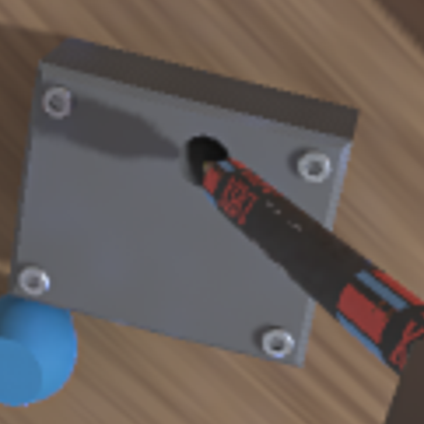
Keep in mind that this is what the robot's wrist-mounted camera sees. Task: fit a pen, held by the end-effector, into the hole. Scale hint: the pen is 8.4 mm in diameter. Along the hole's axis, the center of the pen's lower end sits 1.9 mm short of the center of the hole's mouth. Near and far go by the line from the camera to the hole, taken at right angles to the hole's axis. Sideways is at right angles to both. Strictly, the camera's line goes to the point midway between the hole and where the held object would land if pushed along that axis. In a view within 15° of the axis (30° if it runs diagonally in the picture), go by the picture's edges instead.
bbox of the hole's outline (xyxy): [177, 135, 231, 187]
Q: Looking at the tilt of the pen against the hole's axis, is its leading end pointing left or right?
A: left
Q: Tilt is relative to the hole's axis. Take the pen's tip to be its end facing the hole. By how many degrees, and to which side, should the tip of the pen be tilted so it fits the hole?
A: 20° to the right
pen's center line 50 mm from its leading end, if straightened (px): (142, 280)
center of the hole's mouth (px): (204, 162)
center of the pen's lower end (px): (205, 164)
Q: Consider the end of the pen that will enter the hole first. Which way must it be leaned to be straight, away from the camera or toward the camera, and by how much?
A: Toward the camera, 18°
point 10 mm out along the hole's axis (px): (193, 180)
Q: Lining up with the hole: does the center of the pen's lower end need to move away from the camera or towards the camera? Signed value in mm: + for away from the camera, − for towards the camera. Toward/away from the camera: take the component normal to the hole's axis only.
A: 0
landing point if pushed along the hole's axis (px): (207, 161)
